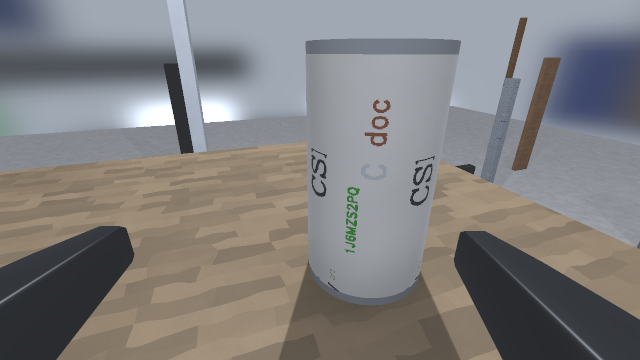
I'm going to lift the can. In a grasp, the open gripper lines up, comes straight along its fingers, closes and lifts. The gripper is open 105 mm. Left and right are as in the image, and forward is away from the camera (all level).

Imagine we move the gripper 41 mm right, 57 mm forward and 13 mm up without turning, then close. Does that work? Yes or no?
Yes

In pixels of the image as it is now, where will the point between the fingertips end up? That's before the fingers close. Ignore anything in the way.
[387, 150]

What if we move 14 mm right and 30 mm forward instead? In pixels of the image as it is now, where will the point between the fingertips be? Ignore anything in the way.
[331, 200]

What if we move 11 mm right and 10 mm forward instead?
[324, 227]

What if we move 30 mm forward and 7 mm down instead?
[299, 214]

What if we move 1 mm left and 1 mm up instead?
[290, 240]

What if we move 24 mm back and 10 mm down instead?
[285, 329]

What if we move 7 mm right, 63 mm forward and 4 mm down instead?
[317, 178]

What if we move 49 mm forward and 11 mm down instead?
[301, 202]
